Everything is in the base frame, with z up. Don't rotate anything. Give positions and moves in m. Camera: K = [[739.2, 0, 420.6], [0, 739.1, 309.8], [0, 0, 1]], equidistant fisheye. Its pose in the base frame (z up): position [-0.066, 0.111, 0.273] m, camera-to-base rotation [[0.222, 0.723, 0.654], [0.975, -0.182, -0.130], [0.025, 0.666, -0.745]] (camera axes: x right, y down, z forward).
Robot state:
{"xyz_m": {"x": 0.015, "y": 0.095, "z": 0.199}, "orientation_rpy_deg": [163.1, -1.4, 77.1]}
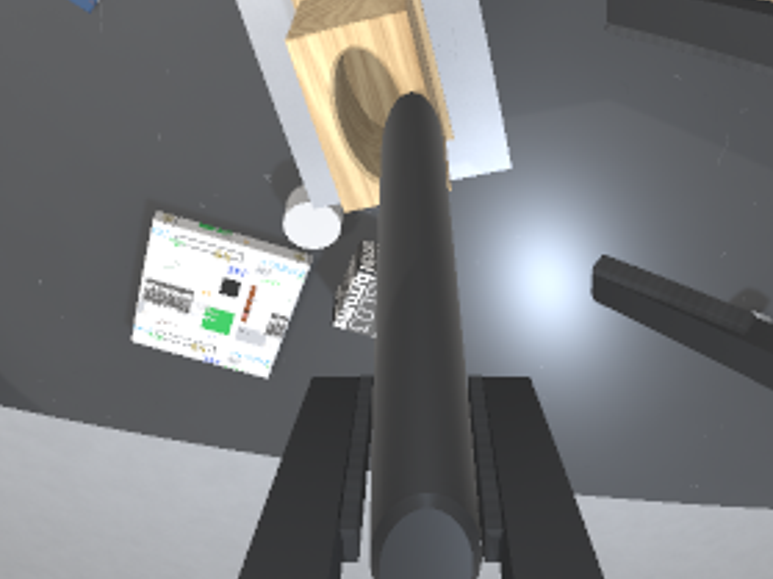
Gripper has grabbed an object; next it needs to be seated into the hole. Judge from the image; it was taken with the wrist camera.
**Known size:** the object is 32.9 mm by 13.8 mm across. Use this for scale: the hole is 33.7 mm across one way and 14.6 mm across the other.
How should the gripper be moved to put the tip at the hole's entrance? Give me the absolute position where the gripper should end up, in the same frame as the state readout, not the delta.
{"x": 0.005, "y": 0.089, "z": 0.198}
